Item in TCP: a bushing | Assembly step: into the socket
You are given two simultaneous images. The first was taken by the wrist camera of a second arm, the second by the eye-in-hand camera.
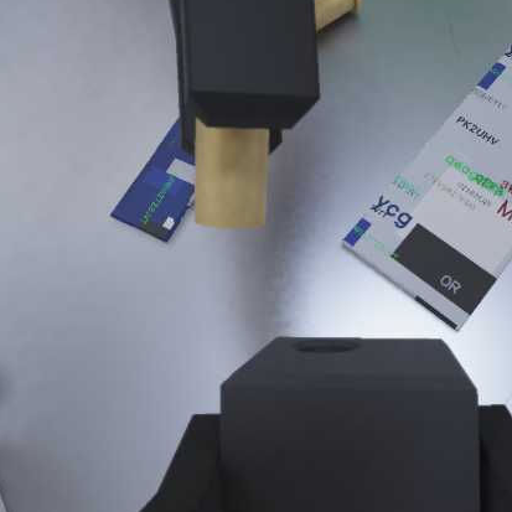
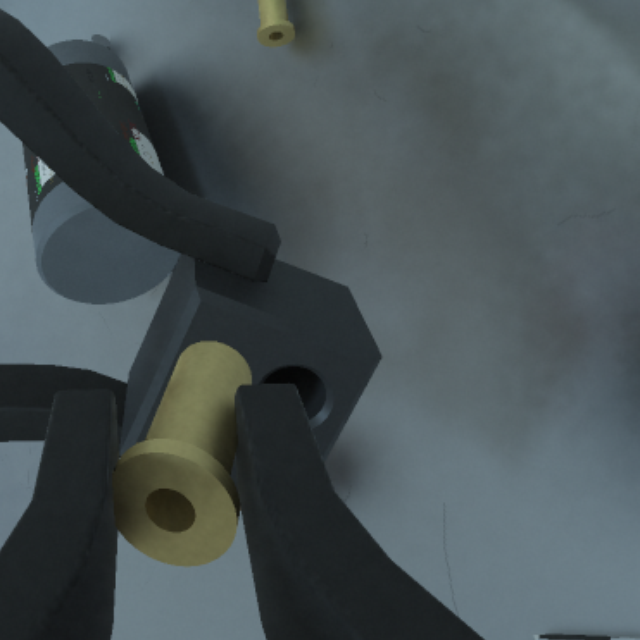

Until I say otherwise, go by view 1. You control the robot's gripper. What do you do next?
Tilt the bushing's rear end 3° to the left and 13° further from the camera, pivoting on its tip. Shift the bushing 13.9 mm to the right and 16.2 mm further from the camera. Then slide it straight in.
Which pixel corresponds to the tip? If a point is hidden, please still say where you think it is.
(230, 222)
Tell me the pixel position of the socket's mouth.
(324, 345)
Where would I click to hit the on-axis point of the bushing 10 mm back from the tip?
(232, 146)
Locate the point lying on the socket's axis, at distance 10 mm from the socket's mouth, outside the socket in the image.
(324, 285)
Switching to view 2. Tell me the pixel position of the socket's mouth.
(293, 399)
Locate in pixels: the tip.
(213, 375)
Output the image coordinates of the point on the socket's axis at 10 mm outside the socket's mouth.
(304, 442)
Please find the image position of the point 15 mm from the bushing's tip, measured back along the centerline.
(187, 456)
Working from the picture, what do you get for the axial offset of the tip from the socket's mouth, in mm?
19.8 mm
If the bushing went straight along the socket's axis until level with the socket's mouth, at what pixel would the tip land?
(207, 299)
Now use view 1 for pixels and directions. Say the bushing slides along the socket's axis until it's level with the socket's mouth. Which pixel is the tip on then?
(230, 370)
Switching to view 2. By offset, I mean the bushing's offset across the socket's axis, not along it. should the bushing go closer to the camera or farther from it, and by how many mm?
farther from the camera, 18.8 mm
